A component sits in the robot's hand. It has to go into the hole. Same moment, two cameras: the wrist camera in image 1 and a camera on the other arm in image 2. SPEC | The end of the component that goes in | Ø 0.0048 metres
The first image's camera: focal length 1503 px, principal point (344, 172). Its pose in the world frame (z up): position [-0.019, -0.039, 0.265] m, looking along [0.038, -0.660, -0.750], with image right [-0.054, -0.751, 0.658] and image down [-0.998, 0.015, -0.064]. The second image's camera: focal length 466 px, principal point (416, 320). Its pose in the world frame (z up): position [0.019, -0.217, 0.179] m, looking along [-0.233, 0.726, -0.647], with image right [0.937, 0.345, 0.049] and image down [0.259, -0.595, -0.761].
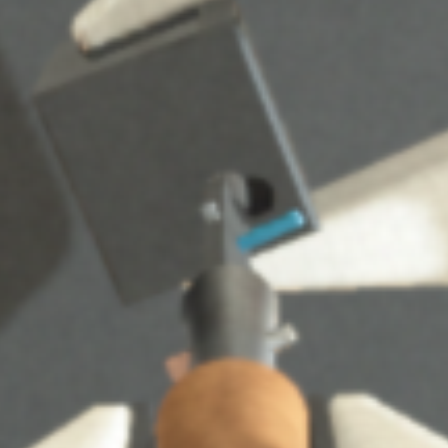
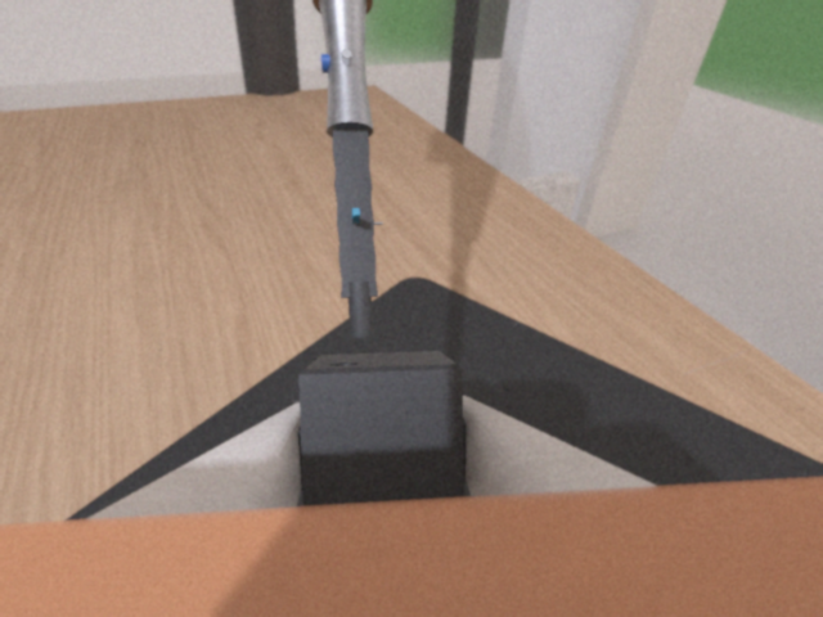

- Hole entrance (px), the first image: (253, 197)
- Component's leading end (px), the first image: (226, 189)
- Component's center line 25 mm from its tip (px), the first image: (228, 253)
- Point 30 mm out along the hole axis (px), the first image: (265, 265)
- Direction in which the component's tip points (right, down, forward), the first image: [-0.08, -0.27, 0.96]
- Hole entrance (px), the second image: (344, 364)
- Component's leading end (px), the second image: (361, 337)
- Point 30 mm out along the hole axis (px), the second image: (339, 214)
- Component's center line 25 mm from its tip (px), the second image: (355, 216)
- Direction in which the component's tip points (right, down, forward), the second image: [0.06, 1.00, 0.00]
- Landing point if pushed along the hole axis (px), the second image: (362, 362)
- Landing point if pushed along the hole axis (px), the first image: (225, 179)
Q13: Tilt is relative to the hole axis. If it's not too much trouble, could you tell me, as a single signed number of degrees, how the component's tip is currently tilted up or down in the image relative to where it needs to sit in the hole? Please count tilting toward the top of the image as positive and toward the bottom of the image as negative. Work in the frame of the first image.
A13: +2.3°
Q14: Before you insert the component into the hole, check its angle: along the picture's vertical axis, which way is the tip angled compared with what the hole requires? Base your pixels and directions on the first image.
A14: Up
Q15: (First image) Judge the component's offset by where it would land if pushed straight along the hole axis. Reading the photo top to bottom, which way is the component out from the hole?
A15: Toward the top
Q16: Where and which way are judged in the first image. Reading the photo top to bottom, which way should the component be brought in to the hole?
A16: Toward the bottom
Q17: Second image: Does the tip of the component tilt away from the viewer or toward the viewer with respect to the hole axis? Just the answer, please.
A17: Toward
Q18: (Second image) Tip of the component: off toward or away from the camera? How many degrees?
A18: Toward, 2.1°
